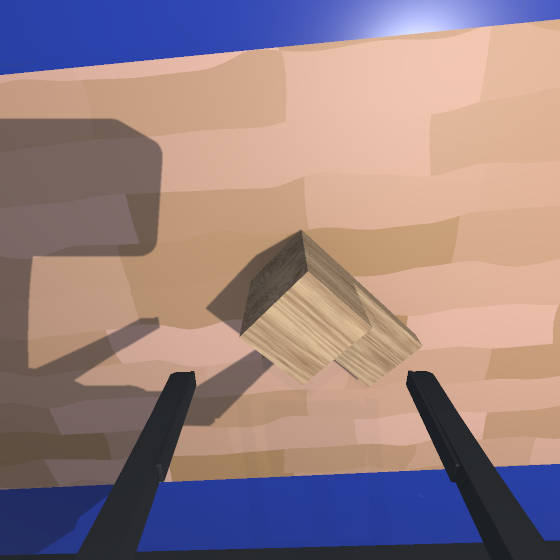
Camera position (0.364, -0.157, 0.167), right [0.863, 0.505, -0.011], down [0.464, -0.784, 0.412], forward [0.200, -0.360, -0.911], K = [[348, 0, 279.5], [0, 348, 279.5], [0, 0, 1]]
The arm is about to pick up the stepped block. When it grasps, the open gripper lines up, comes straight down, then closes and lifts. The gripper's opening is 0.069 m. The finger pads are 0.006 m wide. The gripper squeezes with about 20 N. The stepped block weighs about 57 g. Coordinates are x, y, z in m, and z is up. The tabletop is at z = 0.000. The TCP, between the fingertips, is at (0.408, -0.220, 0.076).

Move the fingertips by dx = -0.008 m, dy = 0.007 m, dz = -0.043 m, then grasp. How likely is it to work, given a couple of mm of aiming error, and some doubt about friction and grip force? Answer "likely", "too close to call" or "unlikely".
unlikely

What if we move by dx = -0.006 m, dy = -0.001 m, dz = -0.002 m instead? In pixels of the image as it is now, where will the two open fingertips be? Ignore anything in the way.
(179, 368) and (387, 368)

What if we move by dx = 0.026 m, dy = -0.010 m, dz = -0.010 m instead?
(252, 406) and (434, 406)

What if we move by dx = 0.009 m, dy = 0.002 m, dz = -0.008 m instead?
(226, 370) and (424, 370)

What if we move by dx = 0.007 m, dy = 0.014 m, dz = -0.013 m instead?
(239, 334) and (435, 333)
